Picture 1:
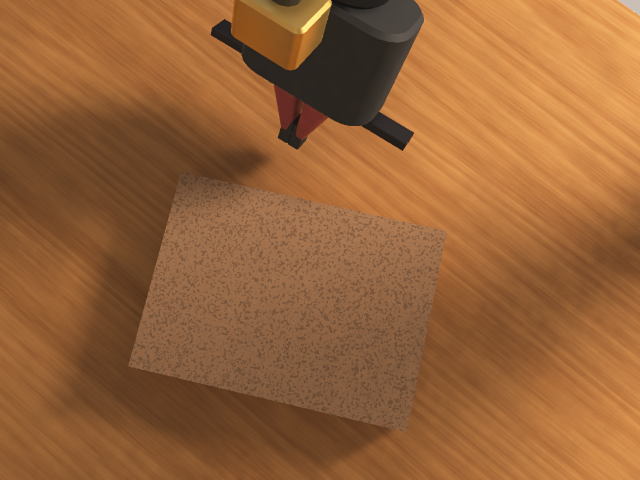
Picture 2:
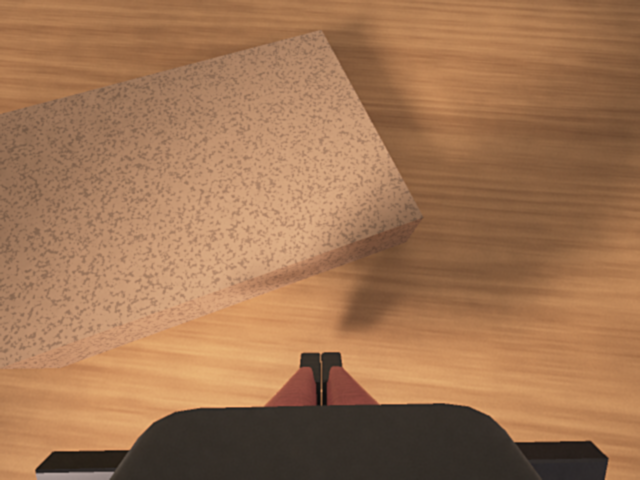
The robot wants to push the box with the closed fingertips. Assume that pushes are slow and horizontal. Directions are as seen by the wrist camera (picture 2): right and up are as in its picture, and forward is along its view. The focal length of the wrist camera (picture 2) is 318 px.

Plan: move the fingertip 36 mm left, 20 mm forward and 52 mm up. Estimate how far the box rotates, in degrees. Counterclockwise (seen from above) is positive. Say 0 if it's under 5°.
0
